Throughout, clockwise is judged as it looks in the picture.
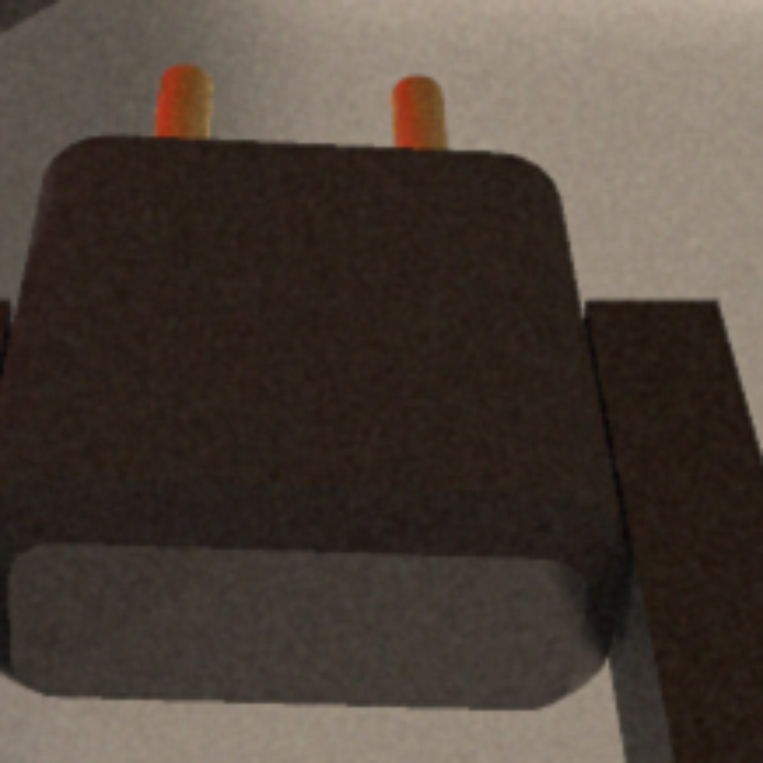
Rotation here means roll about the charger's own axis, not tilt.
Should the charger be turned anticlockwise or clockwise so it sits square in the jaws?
anticlockwise
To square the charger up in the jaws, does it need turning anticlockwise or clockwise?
anticlockwise
